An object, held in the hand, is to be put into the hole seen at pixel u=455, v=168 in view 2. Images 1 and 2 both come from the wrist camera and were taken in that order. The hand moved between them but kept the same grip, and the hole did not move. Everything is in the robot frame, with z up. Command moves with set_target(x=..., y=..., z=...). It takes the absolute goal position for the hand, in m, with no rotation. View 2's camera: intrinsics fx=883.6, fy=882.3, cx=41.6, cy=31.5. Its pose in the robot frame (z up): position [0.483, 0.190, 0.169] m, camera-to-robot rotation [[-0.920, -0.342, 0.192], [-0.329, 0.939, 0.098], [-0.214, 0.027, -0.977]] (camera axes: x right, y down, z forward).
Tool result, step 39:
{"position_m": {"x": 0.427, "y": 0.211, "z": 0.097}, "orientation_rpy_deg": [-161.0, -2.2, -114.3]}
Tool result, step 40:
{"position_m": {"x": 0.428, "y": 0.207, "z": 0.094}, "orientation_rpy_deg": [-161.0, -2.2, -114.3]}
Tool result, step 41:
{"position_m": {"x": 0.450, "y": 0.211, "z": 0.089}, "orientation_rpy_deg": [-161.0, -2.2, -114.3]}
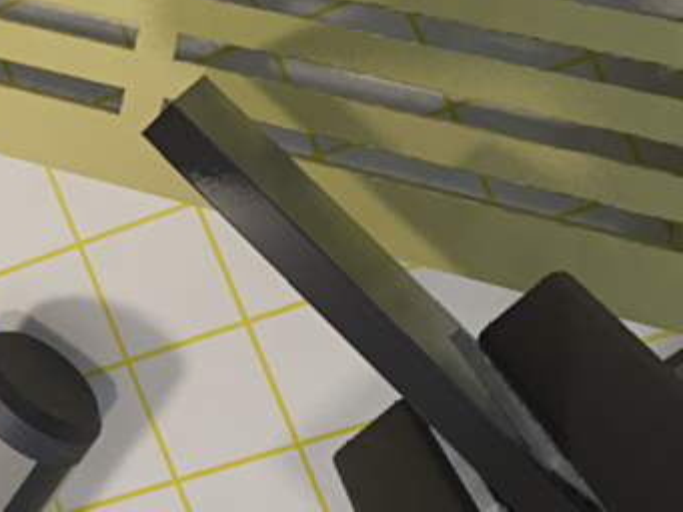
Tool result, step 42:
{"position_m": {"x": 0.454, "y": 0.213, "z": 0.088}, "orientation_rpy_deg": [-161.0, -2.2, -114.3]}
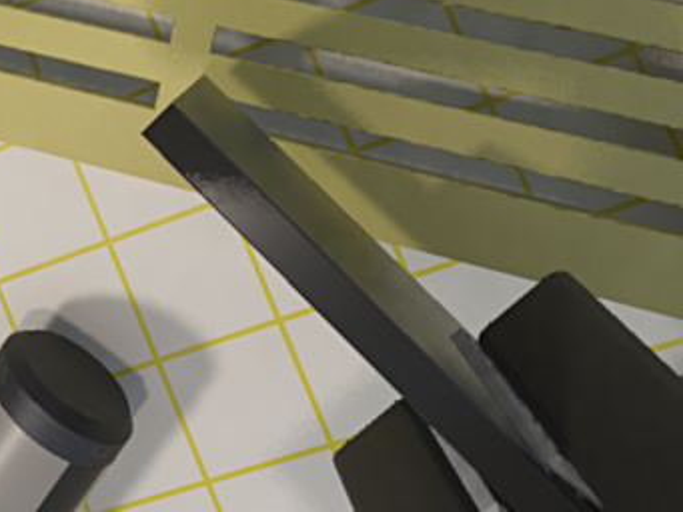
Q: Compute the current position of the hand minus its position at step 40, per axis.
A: {"x": 0.026, "y": 0.006, "z": -0.006}

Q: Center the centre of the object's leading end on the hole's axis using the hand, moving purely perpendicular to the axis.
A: set_target(x=0.450, y=0.198, z=0.088)

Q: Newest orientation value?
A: [-161.0, -2.2, -114.3]
